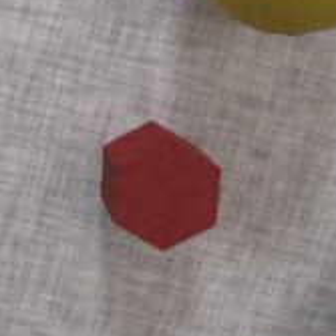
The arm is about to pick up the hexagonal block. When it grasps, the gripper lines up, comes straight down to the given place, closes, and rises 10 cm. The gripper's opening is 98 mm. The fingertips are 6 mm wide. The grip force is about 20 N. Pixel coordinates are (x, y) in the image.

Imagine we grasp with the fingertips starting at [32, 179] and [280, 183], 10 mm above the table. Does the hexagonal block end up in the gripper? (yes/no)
yes
